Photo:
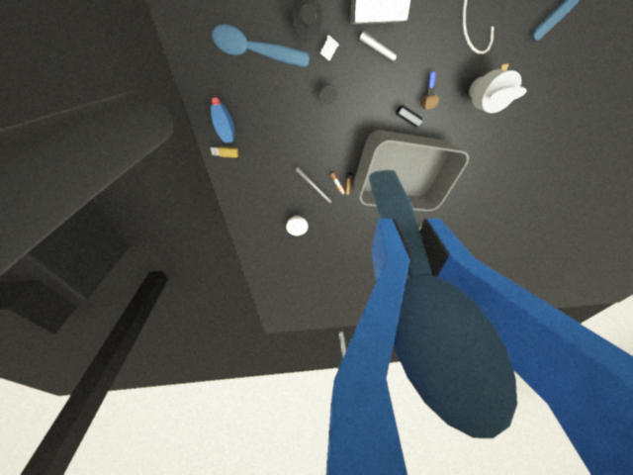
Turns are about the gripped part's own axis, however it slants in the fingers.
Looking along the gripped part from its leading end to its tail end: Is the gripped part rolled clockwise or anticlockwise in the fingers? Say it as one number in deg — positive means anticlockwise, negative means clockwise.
-10

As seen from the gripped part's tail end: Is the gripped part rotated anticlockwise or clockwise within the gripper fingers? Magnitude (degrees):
Anticlockwise, 10 degrees
